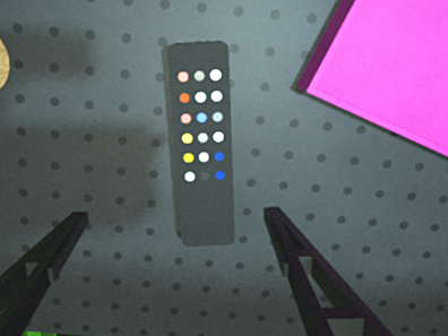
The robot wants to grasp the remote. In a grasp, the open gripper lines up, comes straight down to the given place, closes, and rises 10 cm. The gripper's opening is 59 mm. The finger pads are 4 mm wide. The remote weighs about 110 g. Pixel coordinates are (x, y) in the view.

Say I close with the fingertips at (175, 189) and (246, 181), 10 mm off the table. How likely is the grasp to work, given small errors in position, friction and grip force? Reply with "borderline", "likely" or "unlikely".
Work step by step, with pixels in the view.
Way in: clear.
The fingers overlap it by 8 mm from their tips.
Width at the pads: 44 mm
Once gripped, the pads press on it head-on.
Weight: about 110 g
Center of mass: (203, 147), 34 mm horizontally from the middle of where it's gripped
The pads can hold that.
Answer: likely
